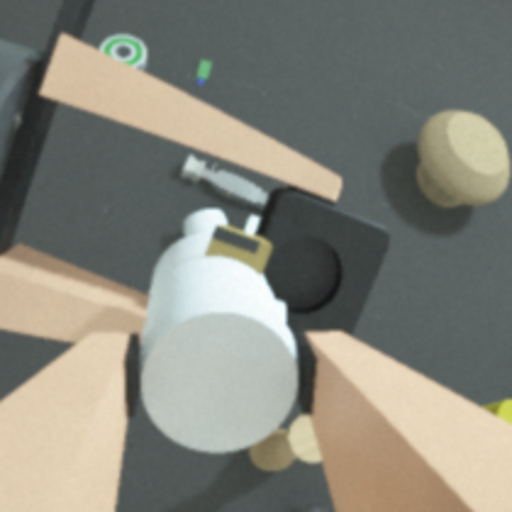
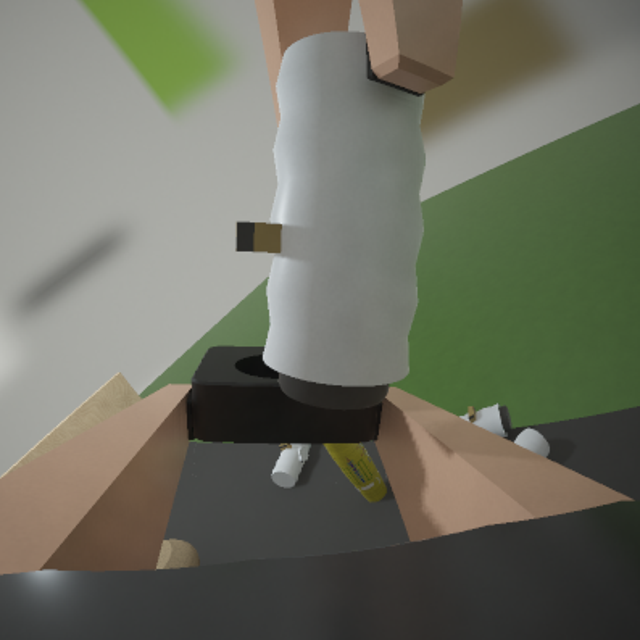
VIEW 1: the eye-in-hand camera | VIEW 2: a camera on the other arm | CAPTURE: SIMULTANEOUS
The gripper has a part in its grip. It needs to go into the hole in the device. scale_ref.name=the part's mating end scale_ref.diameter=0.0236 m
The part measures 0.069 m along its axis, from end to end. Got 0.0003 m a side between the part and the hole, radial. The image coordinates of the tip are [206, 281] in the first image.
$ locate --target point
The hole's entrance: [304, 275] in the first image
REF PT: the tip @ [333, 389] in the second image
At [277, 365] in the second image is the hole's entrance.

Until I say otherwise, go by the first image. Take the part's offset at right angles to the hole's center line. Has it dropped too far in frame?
Yes
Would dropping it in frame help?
No
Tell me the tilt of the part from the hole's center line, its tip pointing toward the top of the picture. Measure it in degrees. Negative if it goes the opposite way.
2
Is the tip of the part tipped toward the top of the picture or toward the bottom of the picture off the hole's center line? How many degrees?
2° up
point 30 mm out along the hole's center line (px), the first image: [330, 303]
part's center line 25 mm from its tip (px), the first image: [209, 308]
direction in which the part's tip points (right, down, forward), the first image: [0.03, -0.20, 0.98]
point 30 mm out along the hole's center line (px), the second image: [280, 256]
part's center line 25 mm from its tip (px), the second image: [344, 270]
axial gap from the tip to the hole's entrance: 3 mm
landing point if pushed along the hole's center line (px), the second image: [332, 402]
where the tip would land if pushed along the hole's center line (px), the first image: [205, 279]
